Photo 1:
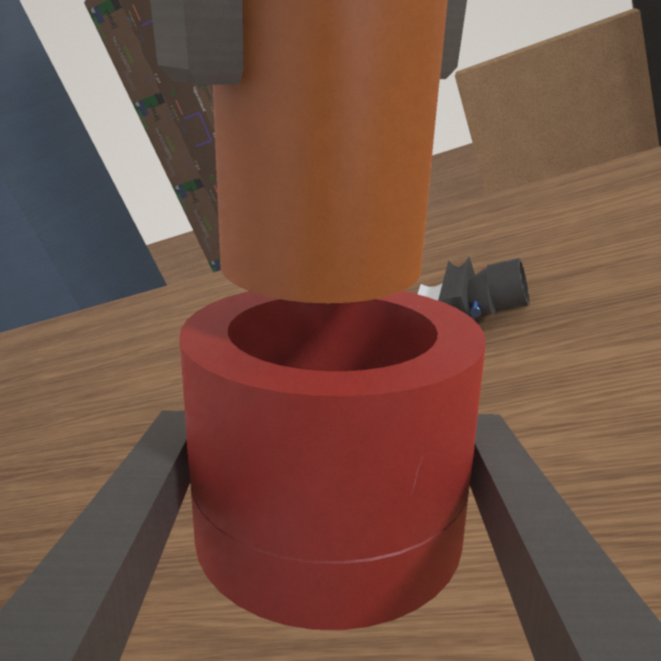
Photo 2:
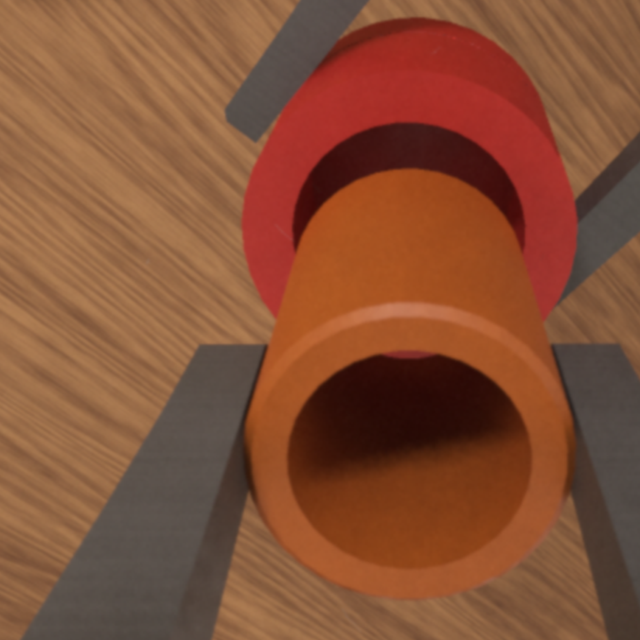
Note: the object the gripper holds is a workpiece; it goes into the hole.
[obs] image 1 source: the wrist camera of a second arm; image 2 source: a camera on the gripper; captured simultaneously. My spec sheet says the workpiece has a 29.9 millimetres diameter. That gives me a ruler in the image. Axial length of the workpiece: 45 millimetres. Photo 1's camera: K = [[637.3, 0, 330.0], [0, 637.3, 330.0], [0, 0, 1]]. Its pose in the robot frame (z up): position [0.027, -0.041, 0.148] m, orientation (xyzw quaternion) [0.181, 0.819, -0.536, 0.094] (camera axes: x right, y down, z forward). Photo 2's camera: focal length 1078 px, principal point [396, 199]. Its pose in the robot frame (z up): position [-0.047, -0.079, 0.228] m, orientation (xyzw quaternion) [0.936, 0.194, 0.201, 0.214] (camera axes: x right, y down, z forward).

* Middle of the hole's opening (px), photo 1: [332, 327]
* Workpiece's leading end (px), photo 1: [321, 264]
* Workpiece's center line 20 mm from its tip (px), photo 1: [324, 126]
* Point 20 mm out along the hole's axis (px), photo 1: [335, 195]
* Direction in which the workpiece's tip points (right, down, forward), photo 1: [-0.03, 0.90, 0.43]
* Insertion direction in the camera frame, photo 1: [-0.02, 0.93, 0.36]
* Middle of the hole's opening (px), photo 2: [408, 234]
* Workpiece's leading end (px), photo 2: [408, 280]
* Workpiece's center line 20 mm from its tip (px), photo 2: [409, 345]
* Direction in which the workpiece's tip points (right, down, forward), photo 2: [0.01, -0.28, 0.96]
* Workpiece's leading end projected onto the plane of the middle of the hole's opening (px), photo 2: [410, 252]
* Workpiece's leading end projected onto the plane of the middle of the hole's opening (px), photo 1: [320, 322]
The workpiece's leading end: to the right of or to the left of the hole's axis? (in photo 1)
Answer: Left
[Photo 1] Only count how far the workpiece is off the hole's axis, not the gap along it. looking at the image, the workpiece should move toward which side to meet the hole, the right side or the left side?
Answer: the right side
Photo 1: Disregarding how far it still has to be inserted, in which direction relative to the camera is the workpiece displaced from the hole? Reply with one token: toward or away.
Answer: away
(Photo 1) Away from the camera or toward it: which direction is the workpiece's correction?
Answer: Toward the camera.
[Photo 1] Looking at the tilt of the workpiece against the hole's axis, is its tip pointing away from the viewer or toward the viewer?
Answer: Away
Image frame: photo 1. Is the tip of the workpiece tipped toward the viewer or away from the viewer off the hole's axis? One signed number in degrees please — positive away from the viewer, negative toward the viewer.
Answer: 4
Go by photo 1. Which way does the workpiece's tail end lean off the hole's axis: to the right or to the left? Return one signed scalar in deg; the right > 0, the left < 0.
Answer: 1
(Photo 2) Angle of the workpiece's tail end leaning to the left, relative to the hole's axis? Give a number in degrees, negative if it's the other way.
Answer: -1
